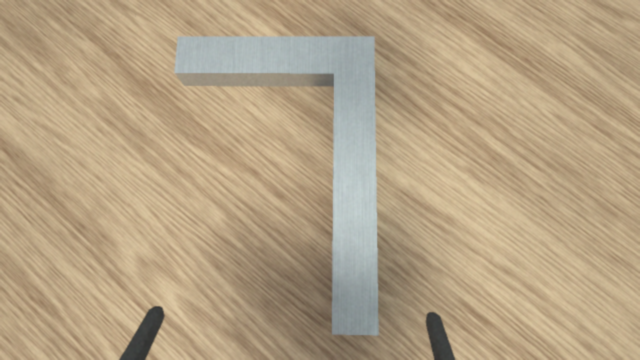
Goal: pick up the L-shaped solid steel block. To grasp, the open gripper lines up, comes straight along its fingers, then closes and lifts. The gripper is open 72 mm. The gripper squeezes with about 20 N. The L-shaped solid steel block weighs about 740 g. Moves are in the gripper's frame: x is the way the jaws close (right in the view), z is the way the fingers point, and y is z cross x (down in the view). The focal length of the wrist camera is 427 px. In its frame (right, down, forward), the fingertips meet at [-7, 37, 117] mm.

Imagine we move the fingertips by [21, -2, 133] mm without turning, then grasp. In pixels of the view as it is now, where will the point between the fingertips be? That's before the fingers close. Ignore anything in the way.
[352, 132]

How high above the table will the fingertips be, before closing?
12 mm

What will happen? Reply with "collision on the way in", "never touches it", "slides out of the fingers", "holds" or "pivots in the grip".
holds
